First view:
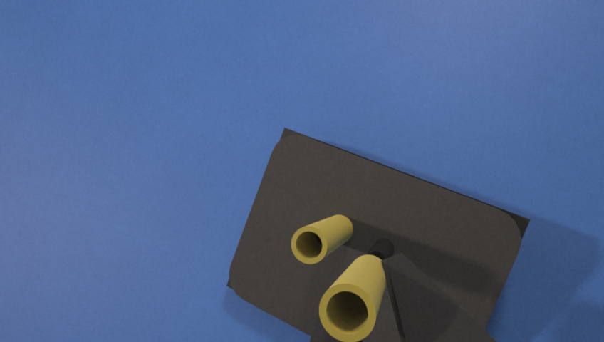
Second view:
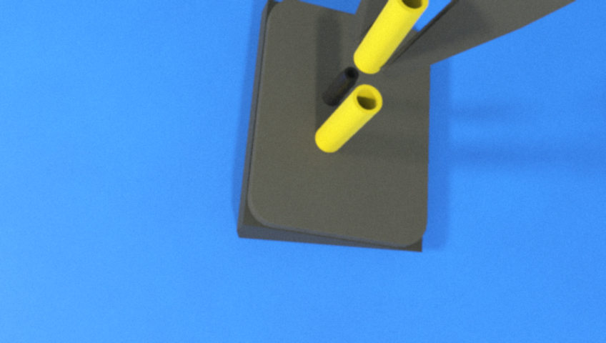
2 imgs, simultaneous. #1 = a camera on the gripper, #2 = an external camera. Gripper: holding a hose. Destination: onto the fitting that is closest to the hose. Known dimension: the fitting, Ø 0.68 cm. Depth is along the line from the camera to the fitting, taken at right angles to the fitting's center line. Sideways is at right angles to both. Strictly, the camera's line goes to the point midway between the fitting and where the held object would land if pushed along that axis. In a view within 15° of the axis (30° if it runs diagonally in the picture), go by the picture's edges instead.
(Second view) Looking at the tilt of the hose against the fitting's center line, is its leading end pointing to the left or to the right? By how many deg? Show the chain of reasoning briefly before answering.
Leading end at (368, 60)
30 mm back along its center line: (403, 10)
If it were straight, that would be at (408, 13)
The difference has a component of 6.2 px to the left
At about 3.52 px/mm, that's 6.2 / 3.52 = 1.8 mm
Its rear end leans asin(1.8 / 30) = 3° that way, so its leading end points to the right
Answer: right, 3°
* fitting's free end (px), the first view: (376, 260)
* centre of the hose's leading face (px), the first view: (369, 273)
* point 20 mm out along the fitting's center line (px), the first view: (365, 276)
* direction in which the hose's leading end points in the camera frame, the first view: [0.27, 0.07, 0.96]
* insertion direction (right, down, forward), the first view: [0.31, 0.02, 0.95]
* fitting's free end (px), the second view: (351, 73)
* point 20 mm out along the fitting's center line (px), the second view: (374, 46)
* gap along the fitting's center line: 10.9 mm
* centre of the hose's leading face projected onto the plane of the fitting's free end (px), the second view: (355, 74)
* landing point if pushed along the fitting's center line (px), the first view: (374, 265)
